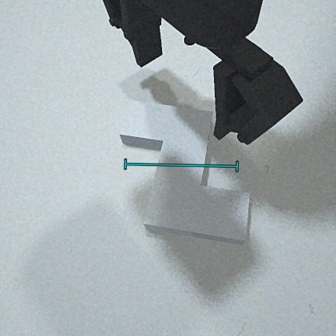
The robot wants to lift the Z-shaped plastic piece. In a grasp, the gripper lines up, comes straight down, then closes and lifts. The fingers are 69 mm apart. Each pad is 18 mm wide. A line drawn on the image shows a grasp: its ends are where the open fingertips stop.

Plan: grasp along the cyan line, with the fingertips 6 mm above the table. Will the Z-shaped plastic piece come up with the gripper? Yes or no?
Yes
